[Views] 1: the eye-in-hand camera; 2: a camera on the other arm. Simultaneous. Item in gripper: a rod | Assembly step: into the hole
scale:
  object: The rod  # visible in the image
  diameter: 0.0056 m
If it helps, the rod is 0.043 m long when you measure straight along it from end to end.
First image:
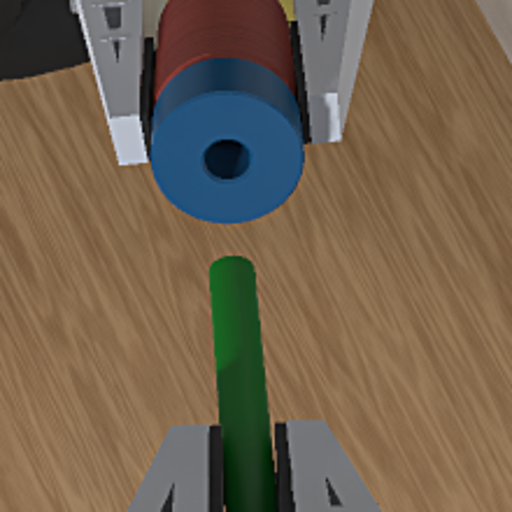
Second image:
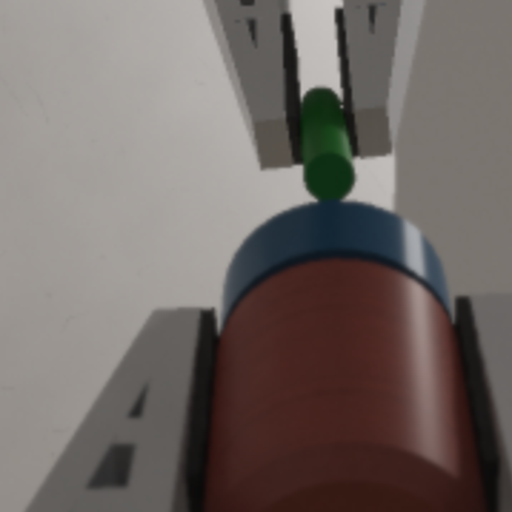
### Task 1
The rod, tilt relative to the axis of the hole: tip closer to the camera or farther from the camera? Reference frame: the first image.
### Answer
Closer

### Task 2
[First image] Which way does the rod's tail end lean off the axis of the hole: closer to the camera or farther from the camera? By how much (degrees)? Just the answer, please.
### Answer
Farther, 13 deg

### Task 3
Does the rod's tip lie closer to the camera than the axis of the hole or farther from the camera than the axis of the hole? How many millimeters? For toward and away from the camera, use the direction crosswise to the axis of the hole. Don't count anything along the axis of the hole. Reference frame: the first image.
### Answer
Closer, 0.1 mm

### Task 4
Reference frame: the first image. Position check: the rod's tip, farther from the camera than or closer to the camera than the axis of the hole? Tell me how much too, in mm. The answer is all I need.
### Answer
Closer, 0.1 mm

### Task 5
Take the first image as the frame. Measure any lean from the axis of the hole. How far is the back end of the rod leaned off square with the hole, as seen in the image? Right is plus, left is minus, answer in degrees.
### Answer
2°

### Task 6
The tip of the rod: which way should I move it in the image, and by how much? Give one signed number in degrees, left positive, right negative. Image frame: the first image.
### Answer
-2°

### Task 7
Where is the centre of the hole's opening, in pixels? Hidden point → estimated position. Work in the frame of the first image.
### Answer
(227, 161)

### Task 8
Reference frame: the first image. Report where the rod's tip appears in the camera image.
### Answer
(231, 271)

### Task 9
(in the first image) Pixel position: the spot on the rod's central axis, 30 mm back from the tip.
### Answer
(249, 483)

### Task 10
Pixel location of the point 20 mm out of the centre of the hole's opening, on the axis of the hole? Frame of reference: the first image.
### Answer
(230, 246)

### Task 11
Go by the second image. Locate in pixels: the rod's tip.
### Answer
(329, 177)

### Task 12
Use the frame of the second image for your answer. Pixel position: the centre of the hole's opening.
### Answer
(335, 297)

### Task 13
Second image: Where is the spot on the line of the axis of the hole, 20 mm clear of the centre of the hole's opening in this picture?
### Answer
(331, 201)

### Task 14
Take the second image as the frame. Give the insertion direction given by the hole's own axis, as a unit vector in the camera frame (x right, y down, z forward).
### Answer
[0.07, 0.46, -0.89]

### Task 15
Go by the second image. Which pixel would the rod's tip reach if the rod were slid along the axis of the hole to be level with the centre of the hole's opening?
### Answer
(334, 296)

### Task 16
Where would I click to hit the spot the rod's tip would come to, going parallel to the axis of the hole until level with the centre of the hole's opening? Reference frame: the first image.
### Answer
(228, 160)
